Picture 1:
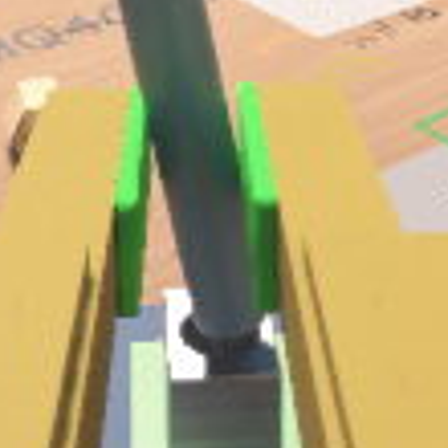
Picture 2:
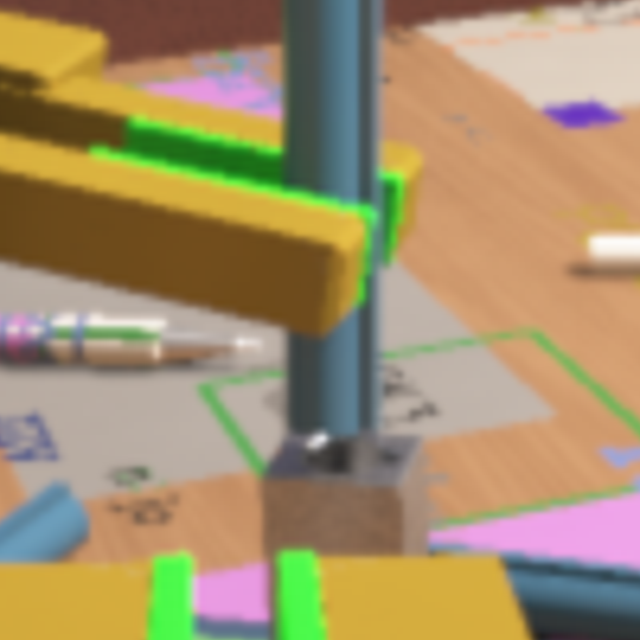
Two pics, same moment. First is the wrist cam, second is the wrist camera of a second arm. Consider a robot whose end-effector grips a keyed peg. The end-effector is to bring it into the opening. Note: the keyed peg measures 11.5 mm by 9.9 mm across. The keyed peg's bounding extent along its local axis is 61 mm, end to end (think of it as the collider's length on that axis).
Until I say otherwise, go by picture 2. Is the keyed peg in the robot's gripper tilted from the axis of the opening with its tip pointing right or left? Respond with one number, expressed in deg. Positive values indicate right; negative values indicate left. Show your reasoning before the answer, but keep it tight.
Tip at [325, 426]
50 mm back along its center line: [324, 16]
If it were straight, that would be at [306, 29]
The difference has a component of 18.8 px right
At about 8.56 px/mm, that's 18.8 / 8.56 = 2.2 mm
Its back end leans asin(2.2 / 50) = 3° that way, so its tip points left
Answer: -3
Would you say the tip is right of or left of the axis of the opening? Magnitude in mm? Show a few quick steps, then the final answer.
Tip at [325, 426], opening at [343, 454]
Gap along the axis ≈ 4.2 mm
Pushed straight in, it lands at [326, 458]
Its miss has a component of 16.8 px left
Scale that way ≈ 8.17 px/mm
Offset = 16.8 / 8.17 = 2.1 mm
Answer: Left, 2.1 mm
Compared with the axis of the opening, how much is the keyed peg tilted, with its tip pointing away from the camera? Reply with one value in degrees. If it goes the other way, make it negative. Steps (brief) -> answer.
If it were straight, the keyed peg would be seen about 65° from end-on
It's seen about 76° from end-on
Its back end leans 76 - 65 = 11° away from the camera, so its tip points toward the camera
Answer: -11
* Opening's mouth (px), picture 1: [219, 329]
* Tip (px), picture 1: [231, 311]
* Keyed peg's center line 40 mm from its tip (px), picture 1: [169, 34]
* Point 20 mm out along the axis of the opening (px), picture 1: [219, 197]
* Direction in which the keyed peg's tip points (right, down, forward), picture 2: [0.01, 0.99, 0.15]
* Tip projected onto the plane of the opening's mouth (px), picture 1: [231, 338]
